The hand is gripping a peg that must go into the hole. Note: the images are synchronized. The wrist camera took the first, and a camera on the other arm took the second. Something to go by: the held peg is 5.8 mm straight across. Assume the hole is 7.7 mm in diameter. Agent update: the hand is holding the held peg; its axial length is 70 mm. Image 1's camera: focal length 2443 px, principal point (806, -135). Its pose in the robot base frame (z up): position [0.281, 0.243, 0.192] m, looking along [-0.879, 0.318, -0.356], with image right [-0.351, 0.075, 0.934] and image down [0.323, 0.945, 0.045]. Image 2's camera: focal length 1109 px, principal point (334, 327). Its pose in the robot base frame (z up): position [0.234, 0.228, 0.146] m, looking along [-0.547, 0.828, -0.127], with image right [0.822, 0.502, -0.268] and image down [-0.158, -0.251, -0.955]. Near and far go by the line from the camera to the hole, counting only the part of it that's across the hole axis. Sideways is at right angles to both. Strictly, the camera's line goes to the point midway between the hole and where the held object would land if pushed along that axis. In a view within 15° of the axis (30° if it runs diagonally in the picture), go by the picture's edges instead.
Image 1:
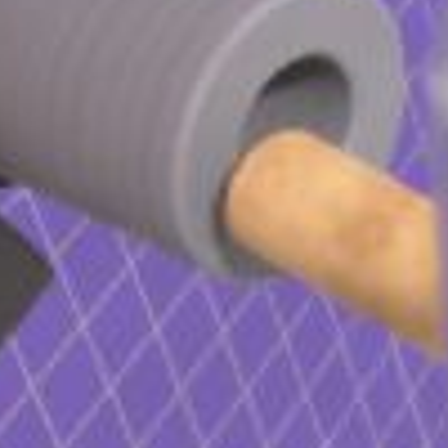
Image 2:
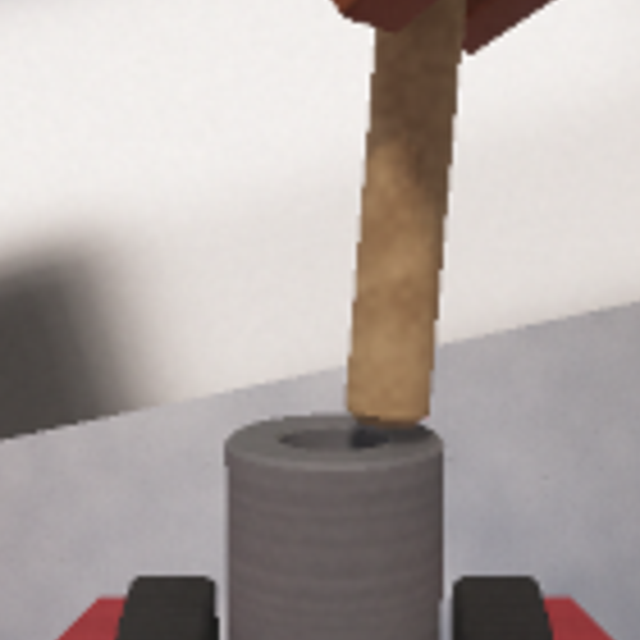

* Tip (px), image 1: (263, 181)
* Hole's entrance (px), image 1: (300, 133)
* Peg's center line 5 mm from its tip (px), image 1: (338, 224)
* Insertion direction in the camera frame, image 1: [-0.83, -0.25, 0.50]
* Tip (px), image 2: (385, 421)
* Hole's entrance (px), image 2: (334, 436)
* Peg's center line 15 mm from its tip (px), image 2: (404, 201)
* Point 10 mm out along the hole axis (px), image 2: (334, 293)
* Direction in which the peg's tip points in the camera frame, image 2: [-0.08, 0.99, 0.11]
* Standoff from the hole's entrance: 1 mm
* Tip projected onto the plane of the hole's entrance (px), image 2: (385, 442)
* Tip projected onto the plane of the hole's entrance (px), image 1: (241, 171)
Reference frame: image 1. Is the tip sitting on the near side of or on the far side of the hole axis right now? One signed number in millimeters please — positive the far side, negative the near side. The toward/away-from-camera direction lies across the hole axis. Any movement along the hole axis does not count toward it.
-3
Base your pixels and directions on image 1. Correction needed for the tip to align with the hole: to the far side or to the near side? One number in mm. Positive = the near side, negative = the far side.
-3
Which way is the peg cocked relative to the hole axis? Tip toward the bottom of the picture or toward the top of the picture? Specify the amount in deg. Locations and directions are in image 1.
5 degrees up
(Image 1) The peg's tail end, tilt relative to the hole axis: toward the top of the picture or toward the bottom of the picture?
Down
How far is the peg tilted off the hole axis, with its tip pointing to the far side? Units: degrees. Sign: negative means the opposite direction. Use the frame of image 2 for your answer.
-2
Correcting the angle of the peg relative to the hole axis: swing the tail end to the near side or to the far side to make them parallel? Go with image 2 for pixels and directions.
Near side
